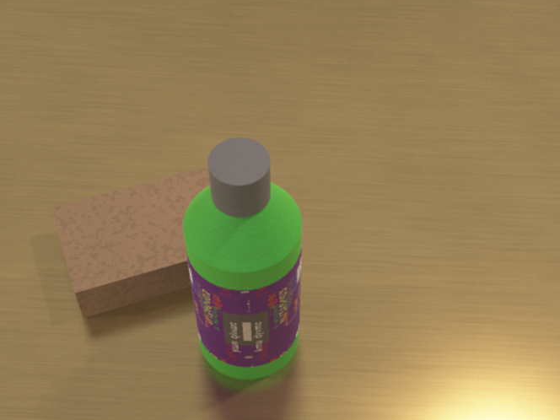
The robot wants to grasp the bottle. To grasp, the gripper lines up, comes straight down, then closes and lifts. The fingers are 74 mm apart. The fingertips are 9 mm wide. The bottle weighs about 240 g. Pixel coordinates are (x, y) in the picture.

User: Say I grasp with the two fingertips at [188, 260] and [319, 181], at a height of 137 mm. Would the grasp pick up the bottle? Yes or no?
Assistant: No
